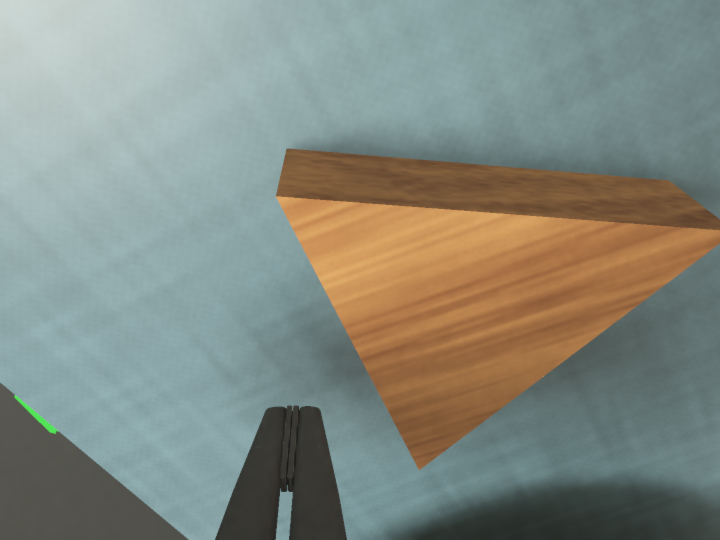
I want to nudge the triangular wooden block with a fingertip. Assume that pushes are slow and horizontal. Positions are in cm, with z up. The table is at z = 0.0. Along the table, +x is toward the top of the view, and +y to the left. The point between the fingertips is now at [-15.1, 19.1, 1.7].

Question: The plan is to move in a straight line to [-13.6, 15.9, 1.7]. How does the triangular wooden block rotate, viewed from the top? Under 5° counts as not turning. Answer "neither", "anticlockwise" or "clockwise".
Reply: anticlockwise

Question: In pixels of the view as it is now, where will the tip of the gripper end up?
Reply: [439, 357]

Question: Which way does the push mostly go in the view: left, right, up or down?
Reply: right

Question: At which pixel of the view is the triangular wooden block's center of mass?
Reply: [463, 284]
